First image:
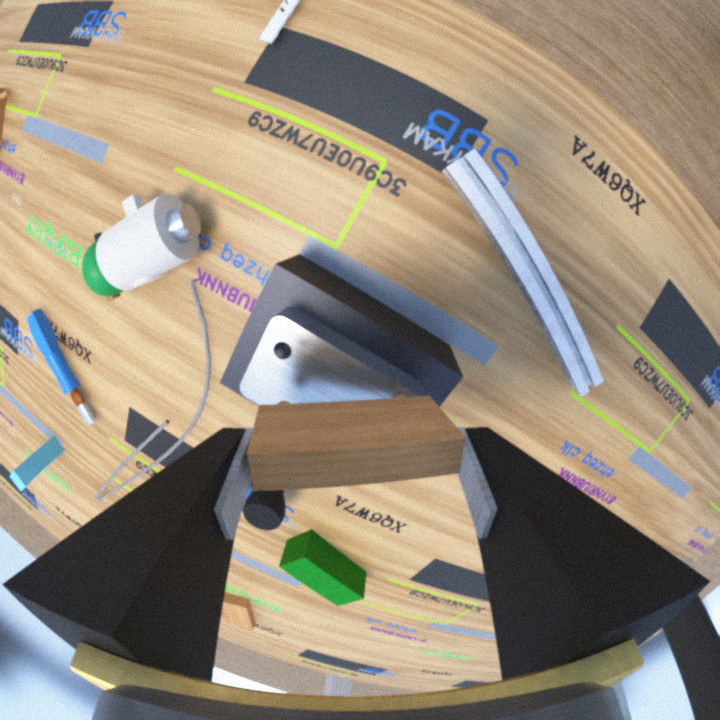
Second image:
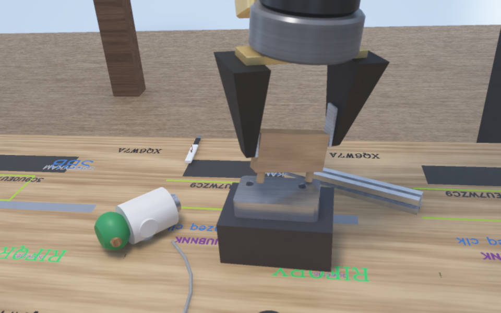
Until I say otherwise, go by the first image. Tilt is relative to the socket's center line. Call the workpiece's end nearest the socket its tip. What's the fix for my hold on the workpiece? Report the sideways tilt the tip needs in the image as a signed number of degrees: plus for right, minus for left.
11°
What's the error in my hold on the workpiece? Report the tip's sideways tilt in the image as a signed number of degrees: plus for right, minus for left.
-11°
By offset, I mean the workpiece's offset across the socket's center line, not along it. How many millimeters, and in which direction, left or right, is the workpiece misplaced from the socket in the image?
6.3 mm, right
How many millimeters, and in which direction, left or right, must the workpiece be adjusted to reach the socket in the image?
6.3 mm, left
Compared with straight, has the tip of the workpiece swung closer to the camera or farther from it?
farther
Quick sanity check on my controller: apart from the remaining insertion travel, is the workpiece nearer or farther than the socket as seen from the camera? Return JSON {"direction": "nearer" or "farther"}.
{"direction": "farther"}
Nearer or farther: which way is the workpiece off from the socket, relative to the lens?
Farther
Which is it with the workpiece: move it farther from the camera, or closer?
Move it closer to the camera, 5.3 mm.
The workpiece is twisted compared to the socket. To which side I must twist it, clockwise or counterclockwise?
Clockwise
